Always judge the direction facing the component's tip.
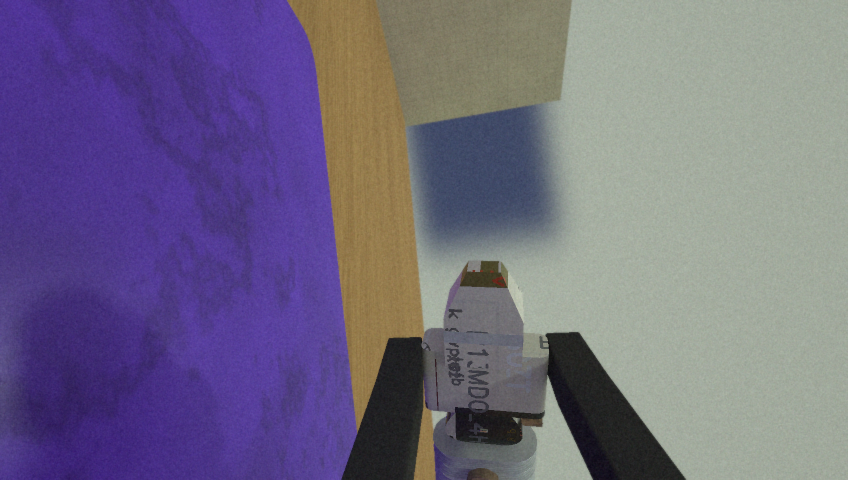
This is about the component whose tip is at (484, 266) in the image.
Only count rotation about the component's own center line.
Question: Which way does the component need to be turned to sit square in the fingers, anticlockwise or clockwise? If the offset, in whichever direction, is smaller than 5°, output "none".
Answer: Anticlockwise
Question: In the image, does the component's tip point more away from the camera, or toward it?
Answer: Toward
